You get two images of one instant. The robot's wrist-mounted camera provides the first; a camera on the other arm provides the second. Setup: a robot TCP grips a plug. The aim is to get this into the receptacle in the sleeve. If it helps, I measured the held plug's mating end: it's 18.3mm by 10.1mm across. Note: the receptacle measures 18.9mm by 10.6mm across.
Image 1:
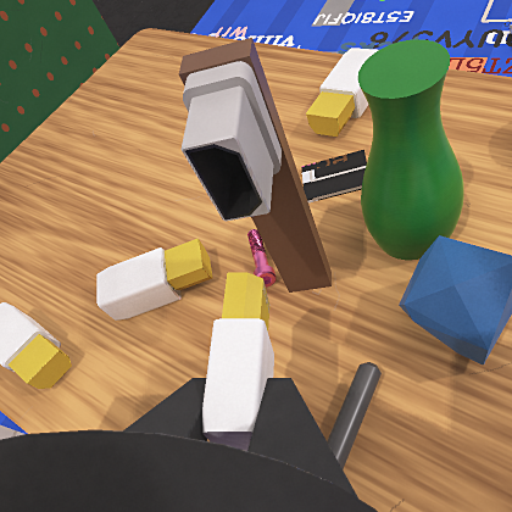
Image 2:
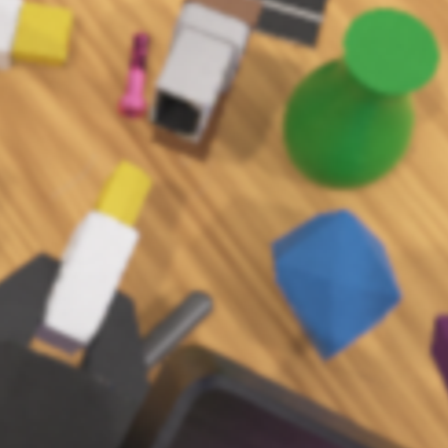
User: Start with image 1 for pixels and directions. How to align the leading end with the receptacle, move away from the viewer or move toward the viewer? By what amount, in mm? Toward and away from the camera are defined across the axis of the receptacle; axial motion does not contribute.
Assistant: Toward, 31 mm
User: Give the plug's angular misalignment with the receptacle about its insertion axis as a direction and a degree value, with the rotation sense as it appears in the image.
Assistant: clockwise 12 deg
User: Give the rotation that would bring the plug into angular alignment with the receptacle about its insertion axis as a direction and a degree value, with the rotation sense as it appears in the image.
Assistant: anticlockwise 12 deg
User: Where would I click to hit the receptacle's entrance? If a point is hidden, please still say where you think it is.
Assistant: (229, 183)
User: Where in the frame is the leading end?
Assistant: (250, 291)
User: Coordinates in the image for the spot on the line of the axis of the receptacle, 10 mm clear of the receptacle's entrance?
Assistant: (225, 213)
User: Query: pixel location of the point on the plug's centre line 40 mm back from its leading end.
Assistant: (239, 410)
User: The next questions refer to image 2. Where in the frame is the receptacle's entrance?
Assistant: (176, 115)
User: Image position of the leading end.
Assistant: (130, 178)
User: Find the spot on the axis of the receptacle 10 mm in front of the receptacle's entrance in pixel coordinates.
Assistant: (162, 148)
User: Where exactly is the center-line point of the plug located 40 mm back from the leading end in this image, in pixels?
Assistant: (72, 306)
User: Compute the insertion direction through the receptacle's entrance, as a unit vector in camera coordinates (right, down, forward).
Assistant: [0.39, -0.84, 0.39]
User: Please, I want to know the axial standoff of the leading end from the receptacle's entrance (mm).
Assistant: 8 mm
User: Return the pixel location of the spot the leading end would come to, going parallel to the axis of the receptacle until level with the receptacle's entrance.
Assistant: (140, 155)
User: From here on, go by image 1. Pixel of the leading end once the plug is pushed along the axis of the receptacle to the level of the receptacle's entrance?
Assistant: (252, 272)
